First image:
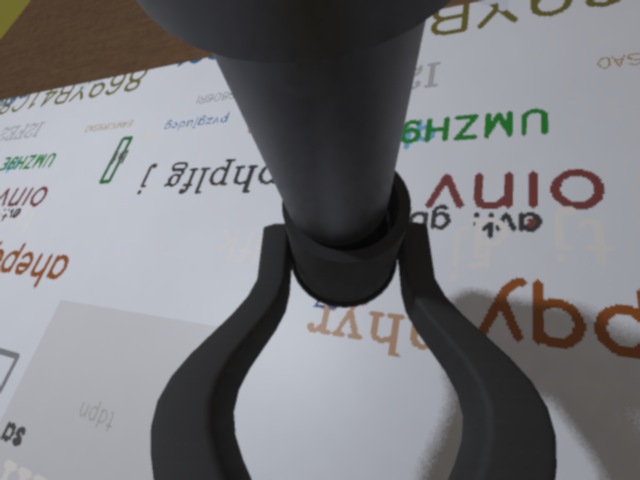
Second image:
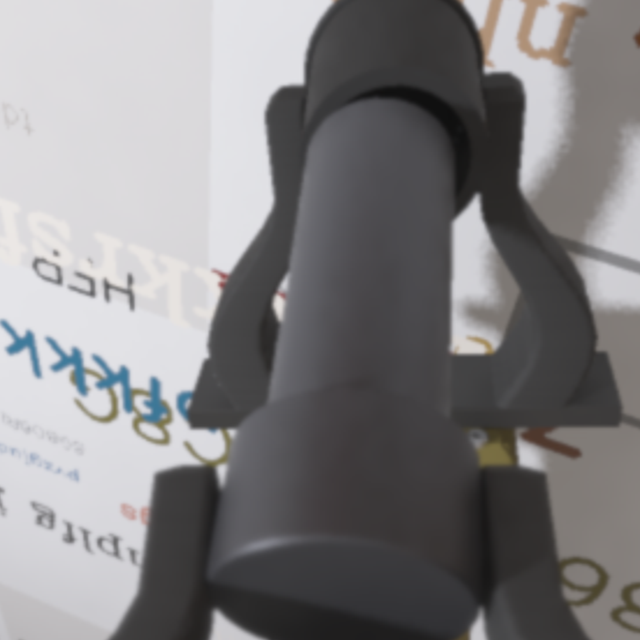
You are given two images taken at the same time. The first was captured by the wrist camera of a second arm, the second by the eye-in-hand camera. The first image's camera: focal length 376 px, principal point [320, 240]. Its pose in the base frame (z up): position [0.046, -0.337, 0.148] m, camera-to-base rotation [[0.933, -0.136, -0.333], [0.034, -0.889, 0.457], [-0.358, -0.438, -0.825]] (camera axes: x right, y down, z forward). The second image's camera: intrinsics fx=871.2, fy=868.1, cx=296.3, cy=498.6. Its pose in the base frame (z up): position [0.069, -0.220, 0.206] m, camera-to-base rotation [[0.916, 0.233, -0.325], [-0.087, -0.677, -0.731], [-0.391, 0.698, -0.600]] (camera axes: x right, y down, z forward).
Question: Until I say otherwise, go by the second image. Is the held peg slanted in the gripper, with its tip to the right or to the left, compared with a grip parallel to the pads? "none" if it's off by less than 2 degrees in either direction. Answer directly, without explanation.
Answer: Right
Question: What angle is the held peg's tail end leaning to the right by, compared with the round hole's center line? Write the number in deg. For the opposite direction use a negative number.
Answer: -3
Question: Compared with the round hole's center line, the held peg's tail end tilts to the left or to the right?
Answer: Left
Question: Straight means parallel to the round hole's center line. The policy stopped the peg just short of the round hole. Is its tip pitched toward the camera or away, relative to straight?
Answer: Its tip is pitched toward the camera.
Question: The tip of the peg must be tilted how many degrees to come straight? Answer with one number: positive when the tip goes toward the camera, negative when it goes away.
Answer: -8°
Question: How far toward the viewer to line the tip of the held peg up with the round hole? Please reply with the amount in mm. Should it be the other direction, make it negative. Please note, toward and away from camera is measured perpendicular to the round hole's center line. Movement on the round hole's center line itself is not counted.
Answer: -0.4
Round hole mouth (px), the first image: [346, 202]
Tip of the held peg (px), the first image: [337, 196]
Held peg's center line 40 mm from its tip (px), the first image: [322, 76]
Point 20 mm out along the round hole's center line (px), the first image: [348, 148]
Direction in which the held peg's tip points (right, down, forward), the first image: [0.09, 0.29, 0.95]
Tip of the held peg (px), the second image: [380, 166]
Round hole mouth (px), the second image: [393, 162]
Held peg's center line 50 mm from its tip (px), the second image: [358, 407]
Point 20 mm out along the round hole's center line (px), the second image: [393, 230]
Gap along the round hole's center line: 1.9 mm
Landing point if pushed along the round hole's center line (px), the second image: [380, 160]
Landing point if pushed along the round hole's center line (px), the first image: [337, 200]
